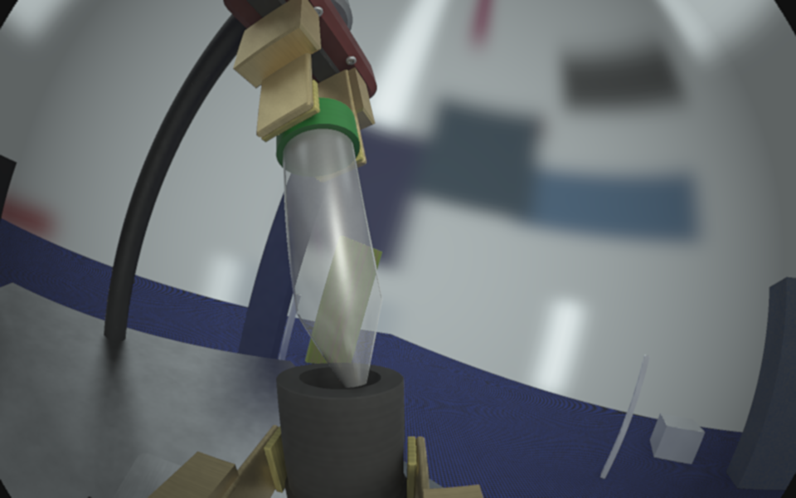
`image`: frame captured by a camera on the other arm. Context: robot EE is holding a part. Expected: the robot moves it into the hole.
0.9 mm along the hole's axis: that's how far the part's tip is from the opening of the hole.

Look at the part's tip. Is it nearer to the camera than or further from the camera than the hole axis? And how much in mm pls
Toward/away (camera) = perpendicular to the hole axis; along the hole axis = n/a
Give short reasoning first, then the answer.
Leading end at (355,384), hole at (340,376)
Gap along the axis ≈ 0.9 mm
Pushed straight in, it lands at (355,387)
Its miss has a component of 11.2 px nearer to the camera
Scale that way ≈ 1.01 px/mm
Offset = 11.2 / 1.01 = 11.1 mm
Final answer: 11.1 mm nearer
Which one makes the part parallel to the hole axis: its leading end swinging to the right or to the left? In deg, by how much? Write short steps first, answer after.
Leading end at (355,384)
50 mm back along its center line: (324,211)
If it were straight, that would be at (356,199)
The difference has a component of 32.1 px to the left
At about 3.47 px/mm, that's 32.1 / 3.47 = 9.3 mm
Its tail end leans asin(9.3 / 50) = 11° that way, so its leading end points to the right
Final answer: 11 degrees left
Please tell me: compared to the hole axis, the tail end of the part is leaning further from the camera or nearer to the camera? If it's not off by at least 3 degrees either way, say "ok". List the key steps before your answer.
If it were straight, the part would be seen about 72° from end-on
It's seen about 81° from end-on
Its tail end leans 81 - 72 = 9° further from the camera, so its leading end points nearer to the camera
Final answer: Further
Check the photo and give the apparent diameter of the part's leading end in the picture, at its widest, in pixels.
22
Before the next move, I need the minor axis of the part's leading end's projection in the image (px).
3
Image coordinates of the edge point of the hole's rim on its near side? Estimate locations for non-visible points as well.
(339,389)
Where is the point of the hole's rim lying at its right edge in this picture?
(380,376)
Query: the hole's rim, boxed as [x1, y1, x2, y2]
[299, 366, 381, 389]
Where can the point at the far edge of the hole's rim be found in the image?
(340,366)
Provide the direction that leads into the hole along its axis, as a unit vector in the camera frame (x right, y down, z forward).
[0.00, 0.99, -0.15]
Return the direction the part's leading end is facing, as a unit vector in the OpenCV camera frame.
[0.21, 0.94, -0.26]
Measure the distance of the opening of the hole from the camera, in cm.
8.8 cm
